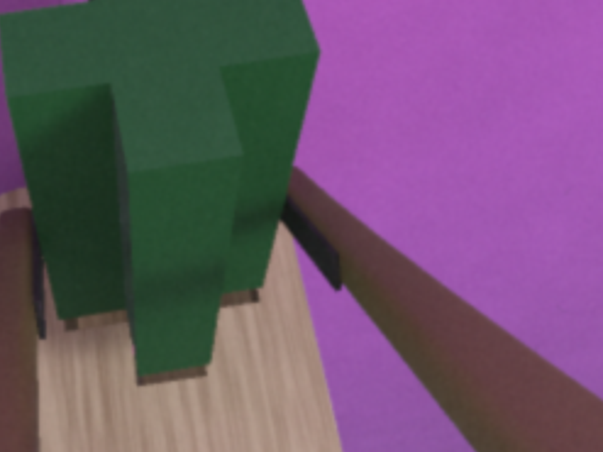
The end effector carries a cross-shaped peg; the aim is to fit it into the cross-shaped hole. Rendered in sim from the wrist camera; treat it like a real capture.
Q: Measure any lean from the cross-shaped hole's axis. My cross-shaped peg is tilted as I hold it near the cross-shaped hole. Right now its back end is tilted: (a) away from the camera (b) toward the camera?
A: a
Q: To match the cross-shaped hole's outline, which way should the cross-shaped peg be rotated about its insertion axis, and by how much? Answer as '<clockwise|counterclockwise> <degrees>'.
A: clockwise 2
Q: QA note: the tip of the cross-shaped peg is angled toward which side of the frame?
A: Left
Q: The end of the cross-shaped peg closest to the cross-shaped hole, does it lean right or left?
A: It leans left.
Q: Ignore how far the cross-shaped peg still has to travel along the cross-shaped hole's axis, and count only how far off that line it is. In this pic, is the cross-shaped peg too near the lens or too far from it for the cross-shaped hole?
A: Too near
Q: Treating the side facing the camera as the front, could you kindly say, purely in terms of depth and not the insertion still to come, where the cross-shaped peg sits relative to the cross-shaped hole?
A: In front of it
